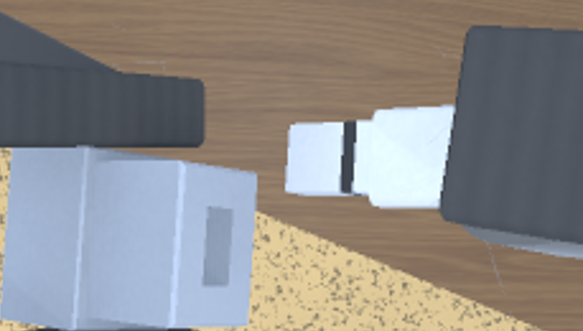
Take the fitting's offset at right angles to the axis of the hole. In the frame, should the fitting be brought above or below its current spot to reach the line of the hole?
Below
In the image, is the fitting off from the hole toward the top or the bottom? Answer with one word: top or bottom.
top
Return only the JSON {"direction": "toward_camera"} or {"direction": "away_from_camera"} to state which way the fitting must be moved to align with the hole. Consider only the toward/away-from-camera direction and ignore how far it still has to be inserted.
{"direction": "toward_camera"}
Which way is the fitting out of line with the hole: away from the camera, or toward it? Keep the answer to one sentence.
It is out of line away from the camera.
